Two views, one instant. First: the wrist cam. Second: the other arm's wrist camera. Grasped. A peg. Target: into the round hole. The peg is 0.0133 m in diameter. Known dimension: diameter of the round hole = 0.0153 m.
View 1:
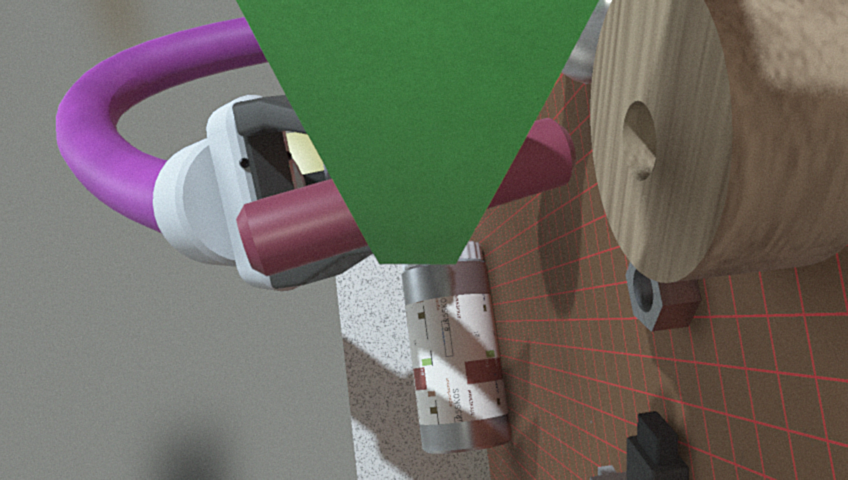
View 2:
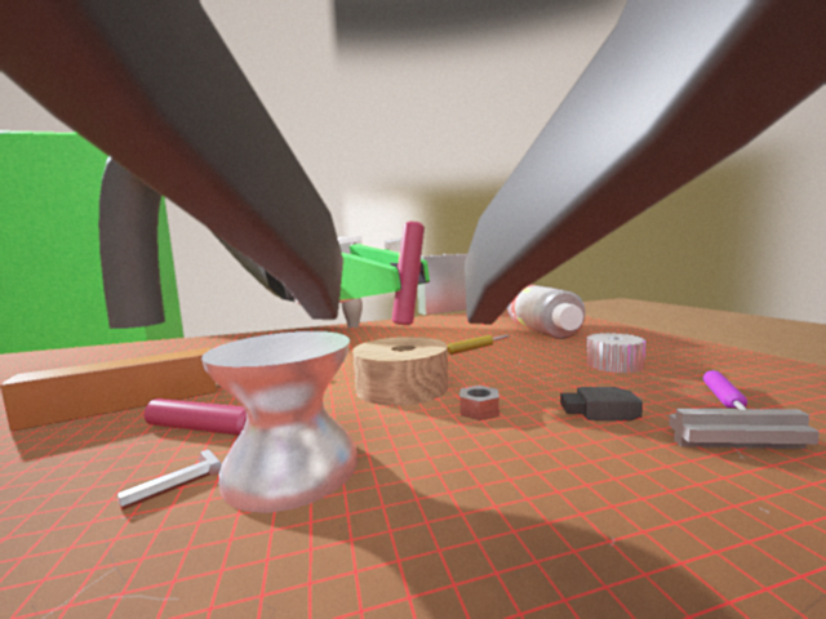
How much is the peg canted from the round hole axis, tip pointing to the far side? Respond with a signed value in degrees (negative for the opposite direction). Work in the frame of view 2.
-8
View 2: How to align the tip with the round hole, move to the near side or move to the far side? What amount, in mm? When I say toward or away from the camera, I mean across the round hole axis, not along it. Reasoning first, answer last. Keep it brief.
View 2: tip at (402, 324), round hole at (403, 348)
View 1: tip at (563, 149), round hole at (638, 141)
Let g be the gap along the axis, d the offset away from view 2's camera, and s the offset to the right in view 2
s ≈ 0.0 mm
In view 2 it looks 14.2 mm out along the axis: 0.97 g + 0.25 d = 14.2
In view 1 it looks 13.5 mm out along the axis: 0.92 g - 0.4 d - 0.01 s = 13.5
Solving: g = 14.7 mm, d = -0.1 mm
Final answer: 0.1 mm to the far side
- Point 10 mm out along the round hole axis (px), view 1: (588, 146)
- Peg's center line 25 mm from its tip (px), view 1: (442, 185)
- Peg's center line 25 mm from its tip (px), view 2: (407, 283)
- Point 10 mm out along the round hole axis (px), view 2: (402, 332)
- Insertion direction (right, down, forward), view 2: [0.05, 0.99, 0.15]
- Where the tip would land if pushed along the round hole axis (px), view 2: (403, 348)
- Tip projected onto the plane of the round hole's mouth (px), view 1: (638, 141)
